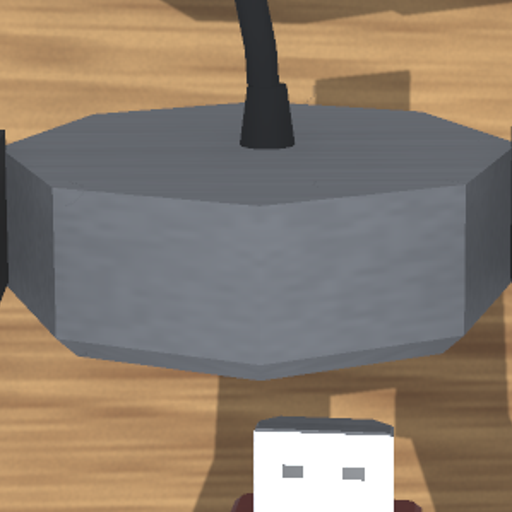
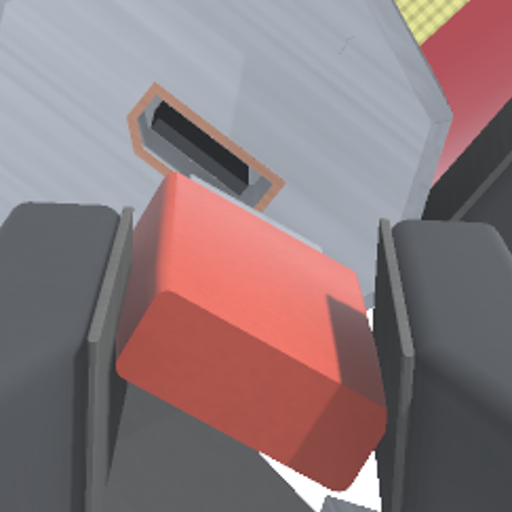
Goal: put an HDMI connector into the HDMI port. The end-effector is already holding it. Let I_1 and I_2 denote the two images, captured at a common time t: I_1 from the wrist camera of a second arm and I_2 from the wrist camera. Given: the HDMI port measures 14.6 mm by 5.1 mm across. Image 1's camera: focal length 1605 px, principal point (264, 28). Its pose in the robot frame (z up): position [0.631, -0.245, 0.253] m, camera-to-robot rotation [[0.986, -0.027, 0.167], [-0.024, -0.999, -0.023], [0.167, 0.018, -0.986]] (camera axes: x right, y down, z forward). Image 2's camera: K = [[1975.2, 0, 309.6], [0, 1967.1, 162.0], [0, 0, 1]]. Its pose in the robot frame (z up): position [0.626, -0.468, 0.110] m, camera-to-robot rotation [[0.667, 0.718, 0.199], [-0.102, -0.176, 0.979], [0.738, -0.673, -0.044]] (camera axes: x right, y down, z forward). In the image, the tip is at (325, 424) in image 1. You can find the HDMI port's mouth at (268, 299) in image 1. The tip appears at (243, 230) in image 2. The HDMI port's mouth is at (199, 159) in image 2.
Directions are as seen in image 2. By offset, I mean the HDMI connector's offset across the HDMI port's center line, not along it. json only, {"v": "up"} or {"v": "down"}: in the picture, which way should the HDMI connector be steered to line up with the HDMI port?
{"v": "up"}
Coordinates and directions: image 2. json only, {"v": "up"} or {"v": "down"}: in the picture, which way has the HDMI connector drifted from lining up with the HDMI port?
{"v": "down"}
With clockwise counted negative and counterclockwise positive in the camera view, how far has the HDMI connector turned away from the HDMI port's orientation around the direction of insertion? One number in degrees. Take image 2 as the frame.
+8°
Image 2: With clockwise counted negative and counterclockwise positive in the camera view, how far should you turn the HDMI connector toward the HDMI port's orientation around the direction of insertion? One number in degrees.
-8°
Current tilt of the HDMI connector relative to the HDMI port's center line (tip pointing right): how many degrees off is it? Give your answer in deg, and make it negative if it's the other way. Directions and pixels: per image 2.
-1
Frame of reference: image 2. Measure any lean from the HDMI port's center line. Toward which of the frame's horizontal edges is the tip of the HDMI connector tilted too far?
Toward the bottom edge
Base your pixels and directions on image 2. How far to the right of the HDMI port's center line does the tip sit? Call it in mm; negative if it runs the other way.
4.5
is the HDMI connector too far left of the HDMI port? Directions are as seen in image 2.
no
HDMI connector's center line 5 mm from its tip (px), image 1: (325, 471)
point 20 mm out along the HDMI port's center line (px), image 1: (269, 488)
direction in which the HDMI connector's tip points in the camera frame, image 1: [-0.01, -1.00, -0.09]
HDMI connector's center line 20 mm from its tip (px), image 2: (247, 290)
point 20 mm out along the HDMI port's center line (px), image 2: (192, 213)
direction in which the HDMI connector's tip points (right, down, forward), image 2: [-0.05, -0.22, 0.97]
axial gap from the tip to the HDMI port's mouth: 13.2 mm
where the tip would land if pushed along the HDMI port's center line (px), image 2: (245, 193)
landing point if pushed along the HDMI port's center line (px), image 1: (324, 299)
